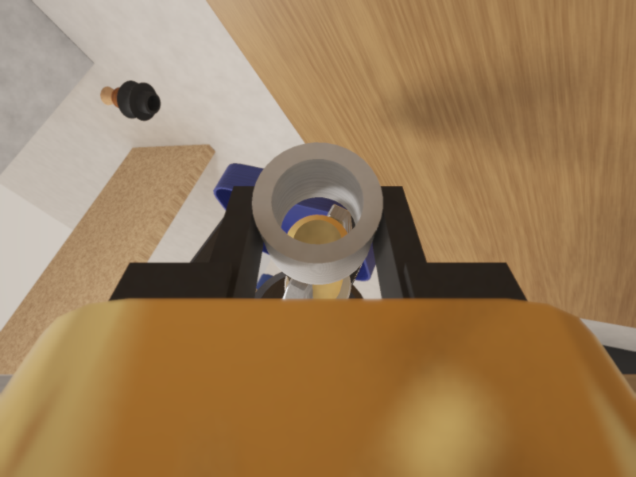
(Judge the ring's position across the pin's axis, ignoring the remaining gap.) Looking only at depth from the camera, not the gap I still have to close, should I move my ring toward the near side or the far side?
Toward the near side.
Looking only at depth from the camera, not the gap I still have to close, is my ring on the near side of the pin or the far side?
It's on the far side.
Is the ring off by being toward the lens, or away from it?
Away from the lens, 2 mm.
